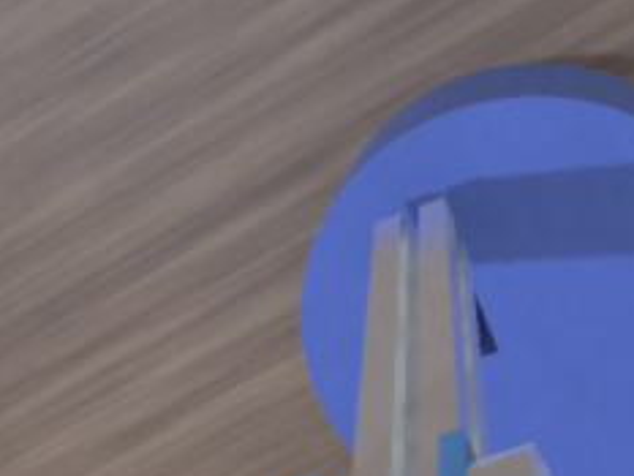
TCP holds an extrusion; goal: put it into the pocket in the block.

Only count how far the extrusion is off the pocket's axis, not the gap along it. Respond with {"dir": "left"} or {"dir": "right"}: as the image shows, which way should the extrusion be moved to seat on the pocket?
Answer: {"dir": "right"}
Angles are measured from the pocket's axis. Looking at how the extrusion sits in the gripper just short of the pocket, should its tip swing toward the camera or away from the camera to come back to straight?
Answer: Its tip should swing 2° toward the camera.
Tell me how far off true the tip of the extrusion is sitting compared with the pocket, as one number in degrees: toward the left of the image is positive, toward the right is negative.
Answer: 5°
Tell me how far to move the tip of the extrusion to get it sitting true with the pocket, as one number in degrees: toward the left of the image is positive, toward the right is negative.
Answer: -5°
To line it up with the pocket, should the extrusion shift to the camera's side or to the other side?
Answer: the other side
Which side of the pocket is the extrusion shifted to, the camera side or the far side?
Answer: The camera side, 15.0 mm.
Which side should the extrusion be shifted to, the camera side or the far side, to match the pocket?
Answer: The far side, 15.0 mm.
